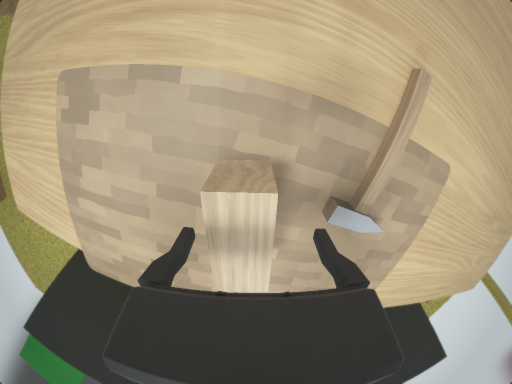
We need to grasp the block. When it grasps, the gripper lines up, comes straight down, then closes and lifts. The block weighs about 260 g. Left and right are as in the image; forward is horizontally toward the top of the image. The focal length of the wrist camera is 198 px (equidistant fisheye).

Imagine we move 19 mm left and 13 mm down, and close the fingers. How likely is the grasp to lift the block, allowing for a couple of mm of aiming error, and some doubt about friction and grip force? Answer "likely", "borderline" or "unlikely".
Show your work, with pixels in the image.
Open fingertips: [178, 223] and [289, 226]
Their height above the table: 54 mm
Way in: clear.
The fingers overlap it by 18 mm from their tips.
Width at the pads: 53 mm
Once gripped, the pads press on it head-on.
Weight: about 260 g
Center of mass: [242, 227], 15 mm horizontally from the middle of where it's gripped
The pads can hold that.
Answer: likely

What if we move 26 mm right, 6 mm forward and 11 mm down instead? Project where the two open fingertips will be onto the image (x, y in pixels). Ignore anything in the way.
[227, 220] and [339, 219]

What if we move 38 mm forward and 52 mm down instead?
[203, 167] and [305, 168]
